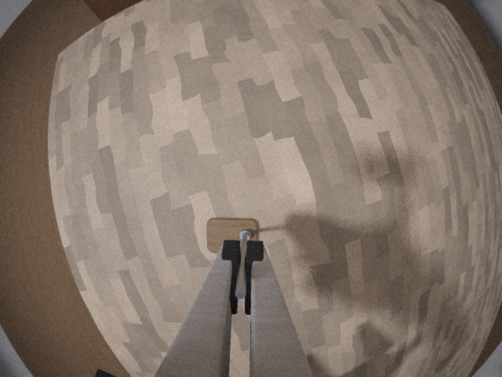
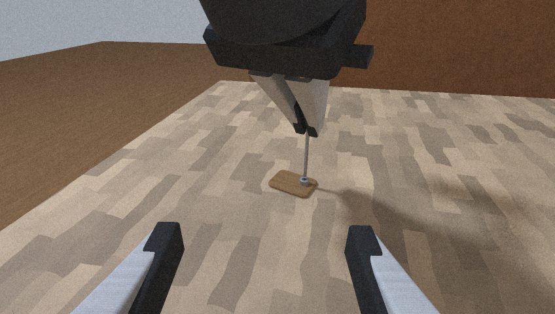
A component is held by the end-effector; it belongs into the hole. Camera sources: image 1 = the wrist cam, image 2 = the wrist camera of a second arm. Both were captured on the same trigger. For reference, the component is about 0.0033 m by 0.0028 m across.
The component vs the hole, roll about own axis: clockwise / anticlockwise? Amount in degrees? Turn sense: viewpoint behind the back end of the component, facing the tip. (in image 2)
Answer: Hard to tell from this view: somewhere between 11.0 degrees clockwise and 42.0 degrees anticlockwise. A closer look or another angle would help.
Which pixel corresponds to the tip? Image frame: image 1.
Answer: (244, 235)
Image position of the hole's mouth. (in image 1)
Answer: (244, 235)
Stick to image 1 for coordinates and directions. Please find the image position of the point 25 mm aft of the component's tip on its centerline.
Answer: (244, 244)
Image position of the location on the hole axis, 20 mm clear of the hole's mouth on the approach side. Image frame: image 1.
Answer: (243, 243)
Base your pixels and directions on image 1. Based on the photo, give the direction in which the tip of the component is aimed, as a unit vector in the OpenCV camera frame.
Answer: [-0.01, 0.00, 1.00]
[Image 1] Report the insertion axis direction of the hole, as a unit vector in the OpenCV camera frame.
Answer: [0.00, 0.01, 1.00]
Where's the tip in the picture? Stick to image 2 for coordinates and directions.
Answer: (304, 176)
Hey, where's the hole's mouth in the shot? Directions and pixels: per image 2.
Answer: (304, 178)
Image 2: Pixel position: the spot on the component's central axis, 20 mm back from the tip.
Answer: (306, 156)
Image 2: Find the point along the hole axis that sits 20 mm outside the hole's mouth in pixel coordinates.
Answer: (305, 159)
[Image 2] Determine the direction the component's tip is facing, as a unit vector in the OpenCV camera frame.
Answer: [0.00, 0.86, 0.52]
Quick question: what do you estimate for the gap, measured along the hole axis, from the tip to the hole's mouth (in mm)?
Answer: 2.2
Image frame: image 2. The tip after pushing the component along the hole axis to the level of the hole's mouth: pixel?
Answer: (304, 178)
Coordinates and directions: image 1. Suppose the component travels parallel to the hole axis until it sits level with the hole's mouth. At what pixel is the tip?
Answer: (244, 234)
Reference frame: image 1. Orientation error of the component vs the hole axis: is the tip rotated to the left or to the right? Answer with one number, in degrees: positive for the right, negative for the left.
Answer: -0.8
